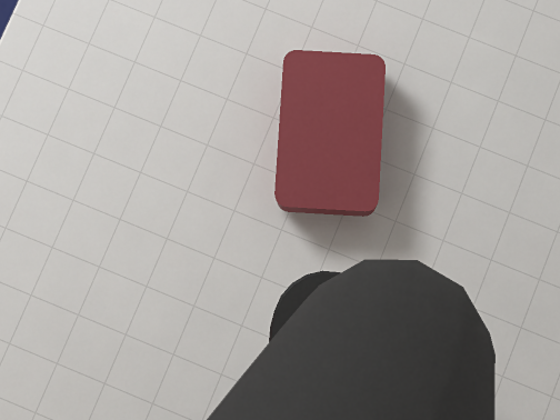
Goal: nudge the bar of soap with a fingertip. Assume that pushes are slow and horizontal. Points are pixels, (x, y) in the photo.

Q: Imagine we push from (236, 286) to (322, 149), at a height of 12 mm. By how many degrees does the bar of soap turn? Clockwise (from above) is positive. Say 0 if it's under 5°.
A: 0
